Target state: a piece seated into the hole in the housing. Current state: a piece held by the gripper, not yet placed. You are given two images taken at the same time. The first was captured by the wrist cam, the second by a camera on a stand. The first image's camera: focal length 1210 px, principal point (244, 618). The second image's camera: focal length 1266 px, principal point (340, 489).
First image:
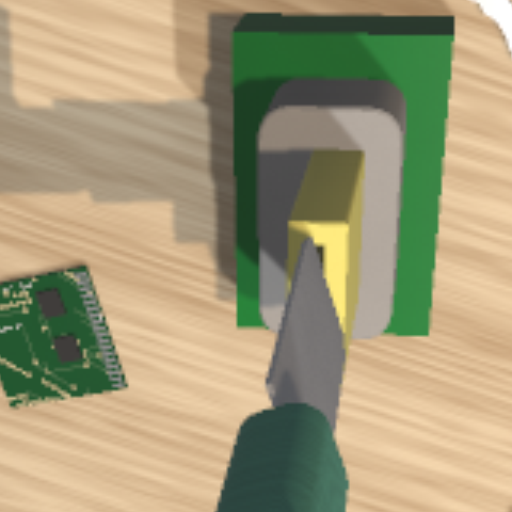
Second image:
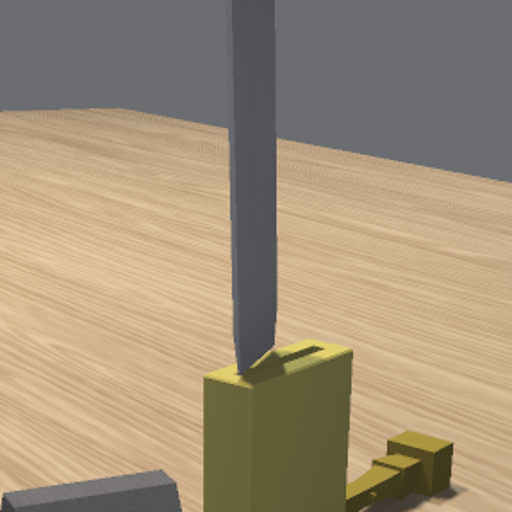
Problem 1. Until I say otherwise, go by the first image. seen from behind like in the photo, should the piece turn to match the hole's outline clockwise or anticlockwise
clockwise

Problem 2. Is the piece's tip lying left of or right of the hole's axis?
Right

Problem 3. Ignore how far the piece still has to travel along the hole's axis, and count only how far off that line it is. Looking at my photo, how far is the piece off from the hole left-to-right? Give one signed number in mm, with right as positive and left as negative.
+1.1 mm

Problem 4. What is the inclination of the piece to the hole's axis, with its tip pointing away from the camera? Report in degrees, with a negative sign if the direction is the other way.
1.7

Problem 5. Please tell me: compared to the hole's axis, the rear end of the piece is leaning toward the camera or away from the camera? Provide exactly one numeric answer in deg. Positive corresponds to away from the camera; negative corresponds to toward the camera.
-1.7

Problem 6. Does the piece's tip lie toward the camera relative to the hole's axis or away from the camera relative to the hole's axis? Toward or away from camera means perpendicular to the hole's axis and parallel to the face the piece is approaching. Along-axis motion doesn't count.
Toward

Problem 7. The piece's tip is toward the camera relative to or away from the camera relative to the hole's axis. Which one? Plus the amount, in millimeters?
Toward, 5.4 mm

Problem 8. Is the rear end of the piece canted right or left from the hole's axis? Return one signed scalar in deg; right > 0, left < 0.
1.0
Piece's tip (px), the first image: (327, 287)
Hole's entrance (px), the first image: (315, 309)
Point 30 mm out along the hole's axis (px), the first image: (298, 377)
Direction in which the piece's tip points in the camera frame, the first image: [0.13, -0.59, 0.80]
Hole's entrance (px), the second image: (281, 360)
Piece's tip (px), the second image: (256, 360)
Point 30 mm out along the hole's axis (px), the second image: (285, 204)
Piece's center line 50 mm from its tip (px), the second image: (252, 87)
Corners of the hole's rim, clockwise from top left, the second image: (233, 373), (313, 345), (326, 348), (247, 377)
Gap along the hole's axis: 0.8 mm
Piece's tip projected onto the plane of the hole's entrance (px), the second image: (256, 364)
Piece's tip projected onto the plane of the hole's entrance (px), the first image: (327, 285)
